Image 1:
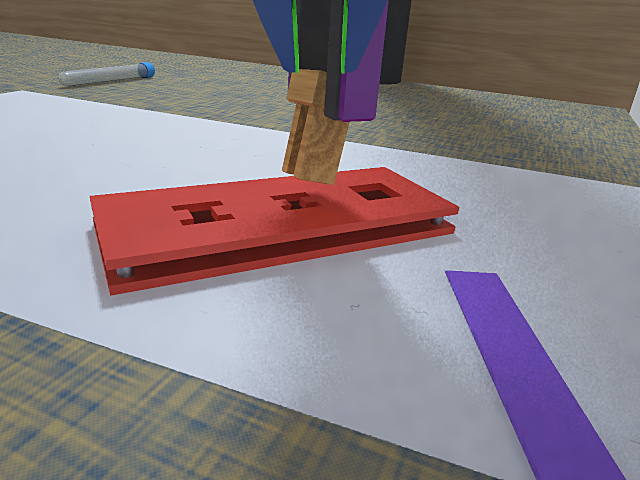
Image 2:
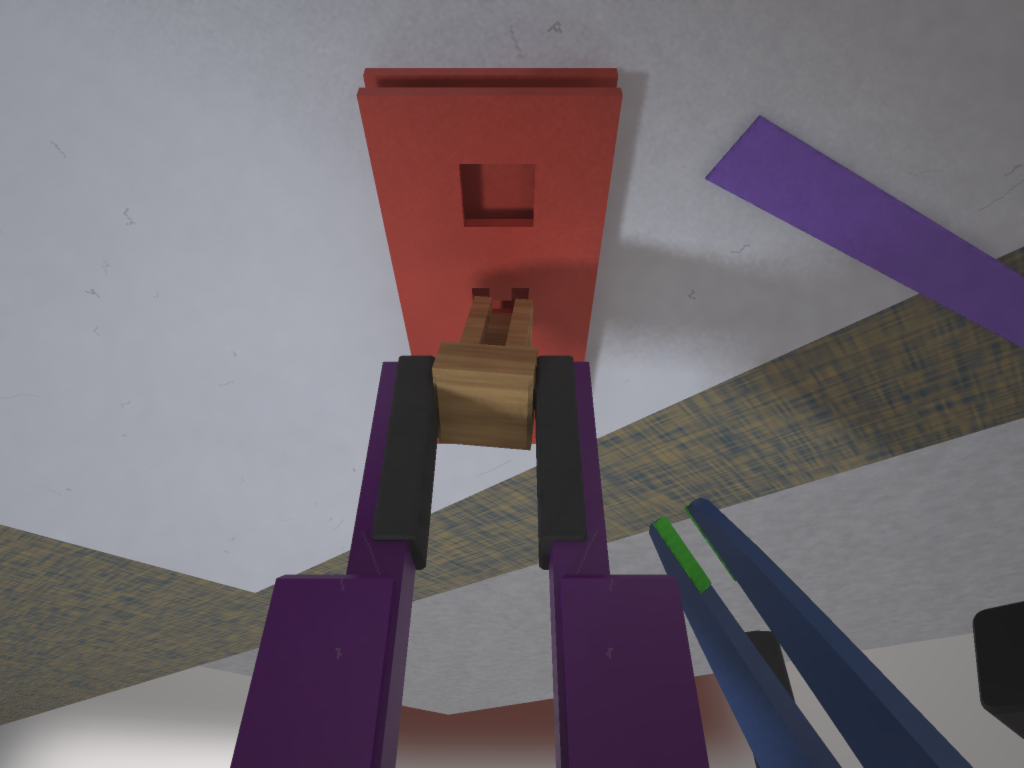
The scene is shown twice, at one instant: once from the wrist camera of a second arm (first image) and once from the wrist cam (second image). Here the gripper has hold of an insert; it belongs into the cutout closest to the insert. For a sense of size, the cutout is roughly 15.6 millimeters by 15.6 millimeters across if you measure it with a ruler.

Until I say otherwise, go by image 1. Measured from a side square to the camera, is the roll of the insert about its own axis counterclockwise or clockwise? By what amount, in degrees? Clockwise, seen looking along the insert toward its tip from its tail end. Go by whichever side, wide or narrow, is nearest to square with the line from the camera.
28.8 degrees counterclockwise
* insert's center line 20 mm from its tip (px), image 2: (493, 365)
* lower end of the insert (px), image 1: (307, 178)
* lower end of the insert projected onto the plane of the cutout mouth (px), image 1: (306, 200)

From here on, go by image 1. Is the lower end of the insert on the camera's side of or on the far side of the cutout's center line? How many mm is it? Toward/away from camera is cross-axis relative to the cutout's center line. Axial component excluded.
0.8 mm to the far side
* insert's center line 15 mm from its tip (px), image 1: (316, 139)
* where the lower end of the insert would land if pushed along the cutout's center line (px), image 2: (504, 298)
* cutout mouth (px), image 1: (295, 200)
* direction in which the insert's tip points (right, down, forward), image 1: [-0.23, 0.95, 0.23]
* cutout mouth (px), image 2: (500, 308)

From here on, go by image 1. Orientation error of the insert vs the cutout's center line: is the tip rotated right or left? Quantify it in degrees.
10.2 degrees left

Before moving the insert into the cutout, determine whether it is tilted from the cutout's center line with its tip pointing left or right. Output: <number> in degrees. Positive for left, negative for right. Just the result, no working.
+10.2

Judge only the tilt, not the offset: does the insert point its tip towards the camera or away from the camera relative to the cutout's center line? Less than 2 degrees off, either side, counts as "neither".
towards

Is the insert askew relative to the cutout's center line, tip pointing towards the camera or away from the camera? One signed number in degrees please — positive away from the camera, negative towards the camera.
-12.0
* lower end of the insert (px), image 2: (503, 322)

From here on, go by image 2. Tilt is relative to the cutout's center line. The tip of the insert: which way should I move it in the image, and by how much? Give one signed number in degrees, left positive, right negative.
6.5°

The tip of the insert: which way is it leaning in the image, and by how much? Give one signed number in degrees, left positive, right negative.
-6.5°
